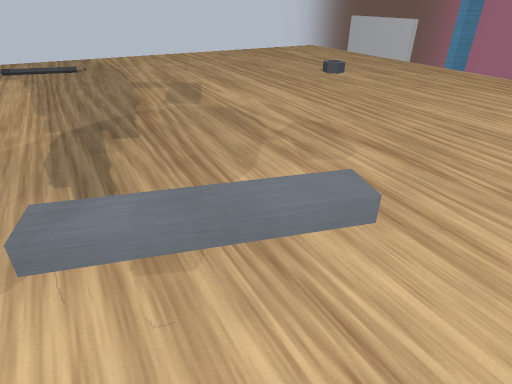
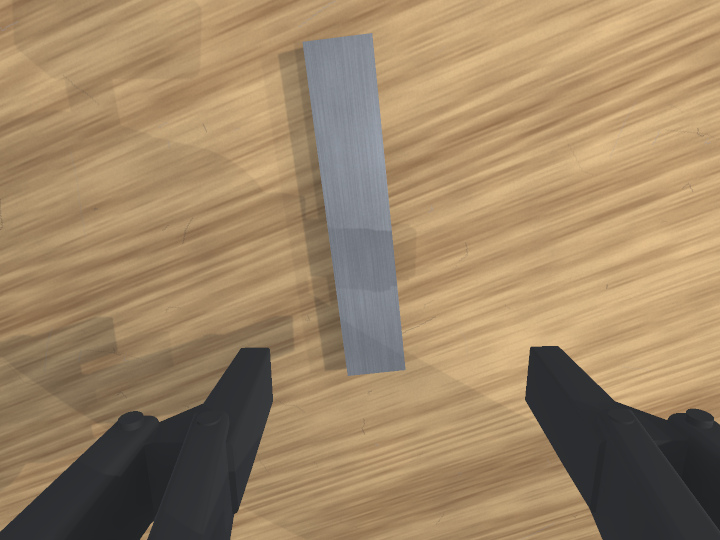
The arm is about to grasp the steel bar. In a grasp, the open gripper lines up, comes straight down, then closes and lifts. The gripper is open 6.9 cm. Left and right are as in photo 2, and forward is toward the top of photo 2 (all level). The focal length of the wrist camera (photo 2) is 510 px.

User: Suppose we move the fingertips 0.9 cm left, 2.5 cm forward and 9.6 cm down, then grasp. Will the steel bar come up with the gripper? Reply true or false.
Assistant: true
